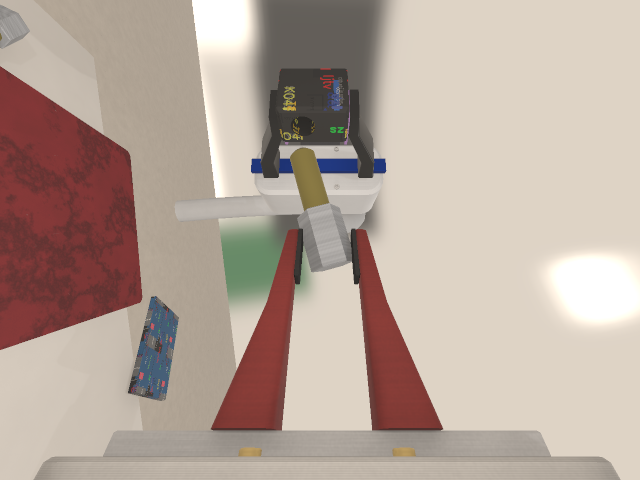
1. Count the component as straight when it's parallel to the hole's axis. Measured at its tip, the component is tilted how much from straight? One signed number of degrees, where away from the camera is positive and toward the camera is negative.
-9°
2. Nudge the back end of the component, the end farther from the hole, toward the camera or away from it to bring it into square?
Toward the camera
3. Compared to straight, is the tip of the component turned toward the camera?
Yes
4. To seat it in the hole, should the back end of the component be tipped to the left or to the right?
left
